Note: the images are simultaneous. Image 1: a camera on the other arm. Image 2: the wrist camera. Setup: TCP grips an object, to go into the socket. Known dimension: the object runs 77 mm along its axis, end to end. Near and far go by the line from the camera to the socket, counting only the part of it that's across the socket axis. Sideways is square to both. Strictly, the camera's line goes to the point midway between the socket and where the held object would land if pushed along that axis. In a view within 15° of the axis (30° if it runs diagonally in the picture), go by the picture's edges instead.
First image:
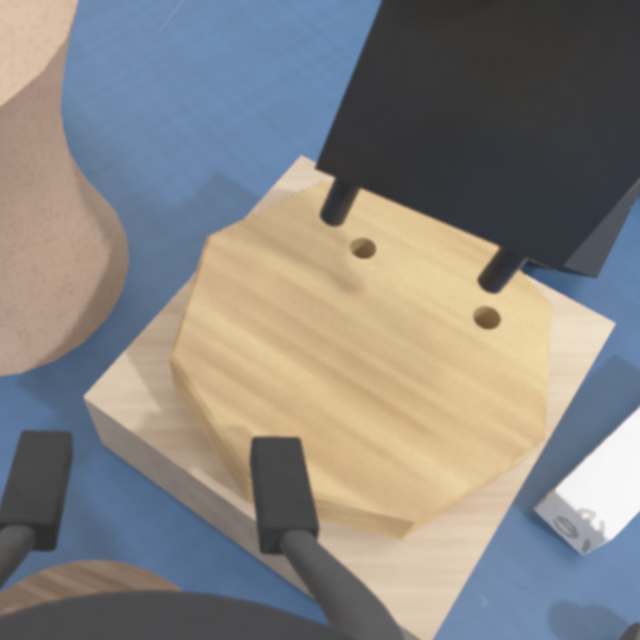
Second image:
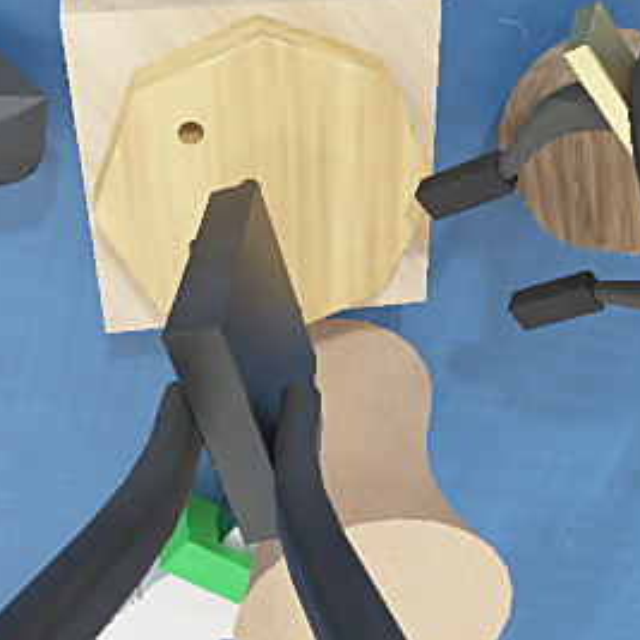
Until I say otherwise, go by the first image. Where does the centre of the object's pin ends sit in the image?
(409, 252)
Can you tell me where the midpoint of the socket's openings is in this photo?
(423, 282)
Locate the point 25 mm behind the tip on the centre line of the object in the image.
(468, 155)
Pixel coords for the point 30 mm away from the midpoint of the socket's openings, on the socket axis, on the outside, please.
(456, 199)
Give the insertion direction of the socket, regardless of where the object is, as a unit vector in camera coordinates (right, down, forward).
[0.02, 0.48, 0.88]
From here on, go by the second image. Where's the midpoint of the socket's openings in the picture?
(195, 192)
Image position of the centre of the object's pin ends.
(271, 251)
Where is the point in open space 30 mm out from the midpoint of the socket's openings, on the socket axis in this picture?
(204, 254)
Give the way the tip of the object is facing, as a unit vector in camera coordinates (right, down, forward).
[0.01, -0.48, 0.88]
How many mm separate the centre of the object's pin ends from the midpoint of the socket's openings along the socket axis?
29 mm
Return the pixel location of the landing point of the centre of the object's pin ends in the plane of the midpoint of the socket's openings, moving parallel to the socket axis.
(257, 192)
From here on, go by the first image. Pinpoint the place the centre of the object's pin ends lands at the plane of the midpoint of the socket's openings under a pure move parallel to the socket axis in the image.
(383, 325)
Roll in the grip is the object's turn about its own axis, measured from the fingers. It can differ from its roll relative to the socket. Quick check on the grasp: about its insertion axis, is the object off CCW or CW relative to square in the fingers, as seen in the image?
CCW
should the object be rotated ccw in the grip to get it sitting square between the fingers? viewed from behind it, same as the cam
no
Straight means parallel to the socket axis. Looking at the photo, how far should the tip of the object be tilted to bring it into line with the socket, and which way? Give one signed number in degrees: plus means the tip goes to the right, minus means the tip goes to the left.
9°
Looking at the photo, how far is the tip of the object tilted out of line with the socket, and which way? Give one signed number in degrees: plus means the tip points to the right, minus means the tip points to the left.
-9°
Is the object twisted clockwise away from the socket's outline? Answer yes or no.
No
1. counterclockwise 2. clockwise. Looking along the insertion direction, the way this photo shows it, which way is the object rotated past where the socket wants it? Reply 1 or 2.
1
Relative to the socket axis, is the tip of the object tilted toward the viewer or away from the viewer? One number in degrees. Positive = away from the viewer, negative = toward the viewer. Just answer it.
-10
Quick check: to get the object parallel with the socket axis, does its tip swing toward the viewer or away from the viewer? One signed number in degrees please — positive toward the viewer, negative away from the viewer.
-10
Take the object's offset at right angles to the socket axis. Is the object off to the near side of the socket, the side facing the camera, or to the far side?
near
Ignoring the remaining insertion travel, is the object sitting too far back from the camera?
No.
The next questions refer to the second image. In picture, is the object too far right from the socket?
Yes
